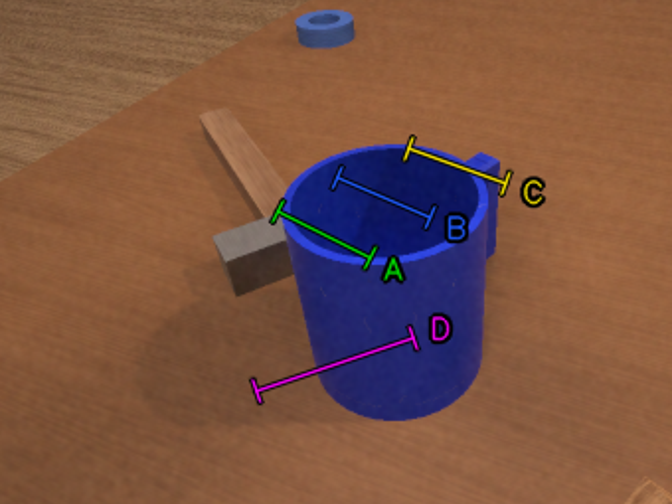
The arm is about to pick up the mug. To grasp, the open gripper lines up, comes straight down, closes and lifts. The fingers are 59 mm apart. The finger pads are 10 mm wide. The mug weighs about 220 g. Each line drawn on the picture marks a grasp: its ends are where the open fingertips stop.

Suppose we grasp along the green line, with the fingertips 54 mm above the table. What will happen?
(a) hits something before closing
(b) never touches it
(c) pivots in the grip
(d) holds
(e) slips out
d
